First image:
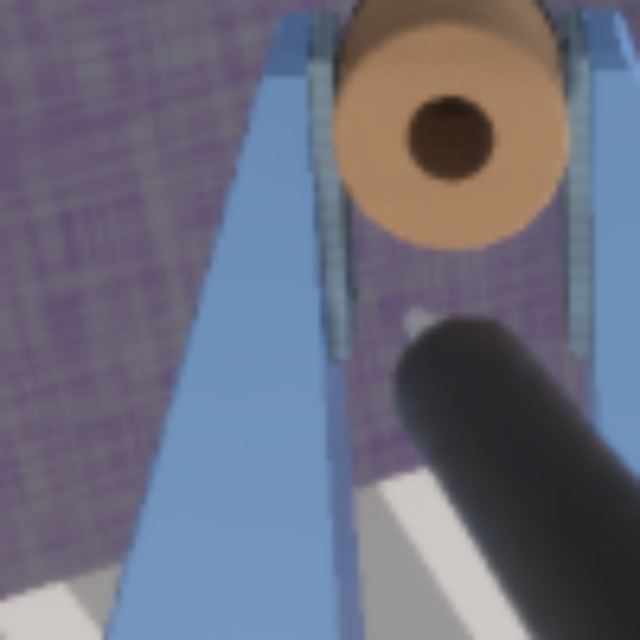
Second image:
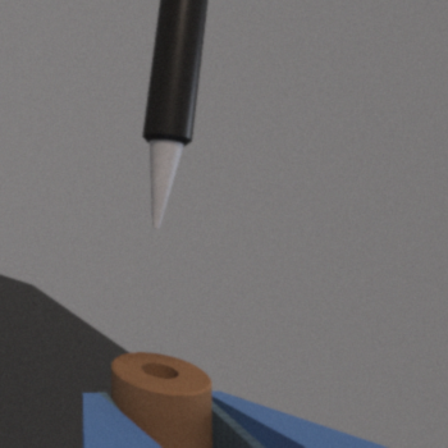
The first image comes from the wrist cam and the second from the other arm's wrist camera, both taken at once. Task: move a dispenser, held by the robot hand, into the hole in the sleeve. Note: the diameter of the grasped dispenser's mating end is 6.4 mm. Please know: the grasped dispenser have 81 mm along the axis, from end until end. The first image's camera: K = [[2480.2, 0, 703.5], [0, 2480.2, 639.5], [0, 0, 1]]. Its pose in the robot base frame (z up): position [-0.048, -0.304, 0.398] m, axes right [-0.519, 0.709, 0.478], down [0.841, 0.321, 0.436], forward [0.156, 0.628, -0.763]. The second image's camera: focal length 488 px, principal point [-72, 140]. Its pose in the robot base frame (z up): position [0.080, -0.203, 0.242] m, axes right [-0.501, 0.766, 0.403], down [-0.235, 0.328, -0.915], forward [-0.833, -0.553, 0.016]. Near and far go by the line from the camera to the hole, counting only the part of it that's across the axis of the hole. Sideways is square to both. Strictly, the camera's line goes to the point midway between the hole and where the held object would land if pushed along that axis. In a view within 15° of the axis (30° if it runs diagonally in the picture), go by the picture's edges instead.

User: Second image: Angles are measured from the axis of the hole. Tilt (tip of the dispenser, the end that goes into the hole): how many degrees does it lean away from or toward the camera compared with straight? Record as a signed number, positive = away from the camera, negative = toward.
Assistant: -12°
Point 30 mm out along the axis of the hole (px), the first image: [449, 272]
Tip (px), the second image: [155, 228]
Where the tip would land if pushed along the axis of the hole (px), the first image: [421, 178]
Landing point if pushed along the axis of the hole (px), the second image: [156, 378]
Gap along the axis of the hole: 30.2 mm
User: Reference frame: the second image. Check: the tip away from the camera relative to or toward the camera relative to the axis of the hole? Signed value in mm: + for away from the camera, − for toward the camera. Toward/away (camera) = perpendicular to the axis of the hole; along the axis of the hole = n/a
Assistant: -4.0
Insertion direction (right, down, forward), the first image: [-0.09, -0.48, 0.87]
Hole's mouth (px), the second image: [159, 370]
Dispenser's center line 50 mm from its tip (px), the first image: [579, 547]
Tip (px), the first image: [416, 317]
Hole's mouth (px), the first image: [450, 139]
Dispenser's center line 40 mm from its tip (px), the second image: [178, 41]
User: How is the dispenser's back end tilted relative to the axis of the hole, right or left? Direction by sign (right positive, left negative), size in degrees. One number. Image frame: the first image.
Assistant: 10
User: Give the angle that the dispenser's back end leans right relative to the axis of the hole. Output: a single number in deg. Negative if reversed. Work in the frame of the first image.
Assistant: 10
